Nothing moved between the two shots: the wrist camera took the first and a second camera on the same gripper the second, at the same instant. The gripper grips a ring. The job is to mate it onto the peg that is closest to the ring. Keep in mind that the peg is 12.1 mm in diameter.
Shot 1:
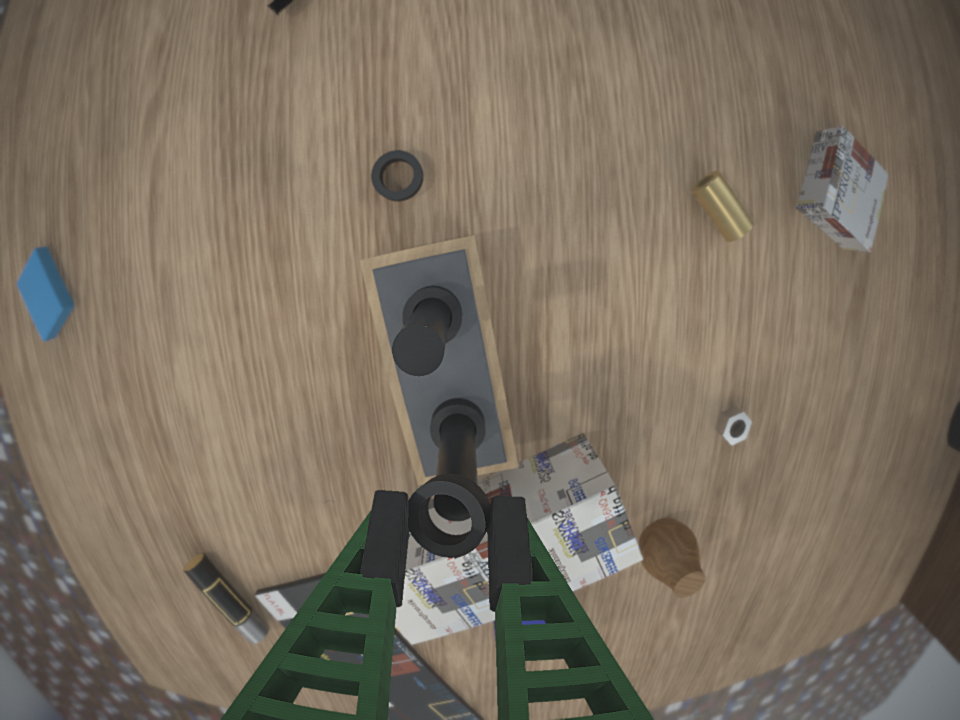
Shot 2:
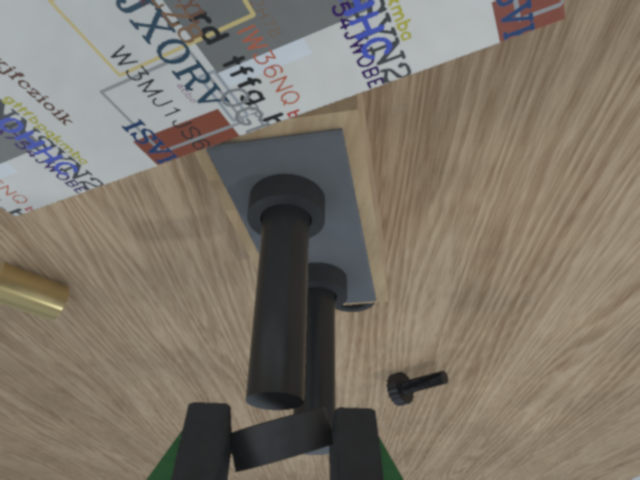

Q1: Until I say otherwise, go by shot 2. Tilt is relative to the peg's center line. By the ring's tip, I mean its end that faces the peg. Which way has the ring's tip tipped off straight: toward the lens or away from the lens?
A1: Toward the lens, by 14°.

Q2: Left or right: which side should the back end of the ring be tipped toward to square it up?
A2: Left

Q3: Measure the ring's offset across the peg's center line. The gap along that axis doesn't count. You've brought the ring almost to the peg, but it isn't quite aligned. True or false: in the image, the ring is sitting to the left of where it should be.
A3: False
